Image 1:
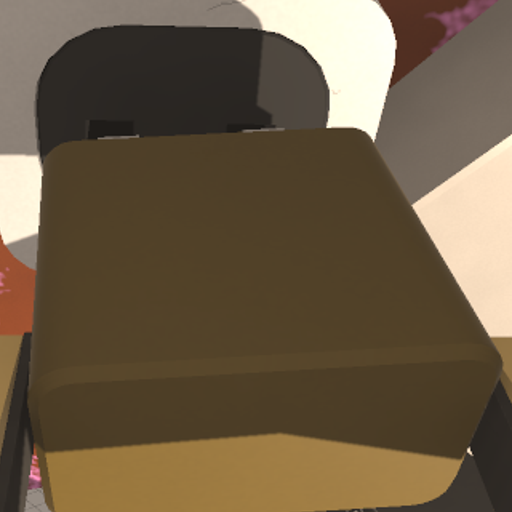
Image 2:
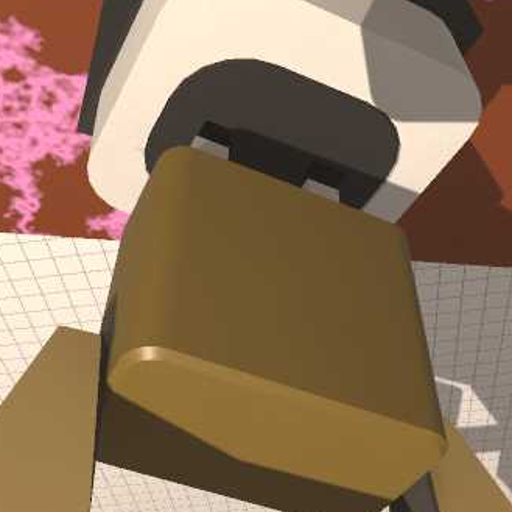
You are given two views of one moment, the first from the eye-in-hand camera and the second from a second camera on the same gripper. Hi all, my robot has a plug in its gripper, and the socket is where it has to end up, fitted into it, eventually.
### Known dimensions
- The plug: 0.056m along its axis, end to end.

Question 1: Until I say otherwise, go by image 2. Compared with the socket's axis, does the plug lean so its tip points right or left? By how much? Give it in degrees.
right, 4°
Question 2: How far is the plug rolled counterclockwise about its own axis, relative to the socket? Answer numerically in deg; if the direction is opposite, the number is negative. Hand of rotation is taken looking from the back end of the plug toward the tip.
2
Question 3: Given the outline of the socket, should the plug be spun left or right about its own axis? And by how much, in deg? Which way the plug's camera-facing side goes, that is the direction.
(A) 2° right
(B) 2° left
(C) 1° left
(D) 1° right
A
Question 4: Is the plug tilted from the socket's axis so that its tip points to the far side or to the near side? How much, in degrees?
far side, 3°
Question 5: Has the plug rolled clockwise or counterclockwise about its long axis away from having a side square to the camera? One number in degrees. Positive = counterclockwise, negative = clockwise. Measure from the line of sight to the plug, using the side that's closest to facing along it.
-25
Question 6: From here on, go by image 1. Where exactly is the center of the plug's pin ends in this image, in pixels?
(190, 142)
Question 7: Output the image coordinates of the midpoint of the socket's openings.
(179, 137)
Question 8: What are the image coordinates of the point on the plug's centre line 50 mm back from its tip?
(249, 404)
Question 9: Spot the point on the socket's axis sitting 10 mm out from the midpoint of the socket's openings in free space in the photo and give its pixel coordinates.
(181, 172)
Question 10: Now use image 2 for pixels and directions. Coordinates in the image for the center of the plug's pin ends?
(264, 169)
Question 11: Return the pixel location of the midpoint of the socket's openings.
(272, 157)
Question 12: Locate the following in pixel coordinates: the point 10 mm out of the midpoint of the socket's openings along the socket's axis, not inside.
(277, 194)
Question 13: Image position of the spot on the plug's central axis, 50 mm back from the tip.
(260, 413)
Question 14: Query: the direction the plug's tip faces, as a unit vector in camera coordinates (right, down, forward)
[0.03, -0.61, 0.79]
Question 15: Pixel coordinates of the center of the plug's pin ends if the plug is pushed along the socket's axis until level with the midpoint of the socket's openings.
(263, 158)
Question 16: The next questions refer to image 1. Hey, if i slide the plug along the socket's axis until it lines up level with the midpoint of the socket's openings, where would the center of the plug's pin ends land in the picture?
(189, 132)
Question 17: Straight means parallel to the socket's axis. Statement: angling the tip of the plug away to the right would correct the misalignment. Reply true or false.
true
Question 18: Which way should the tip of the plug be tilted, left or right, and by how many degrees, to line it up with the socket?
Right, 5 degrees
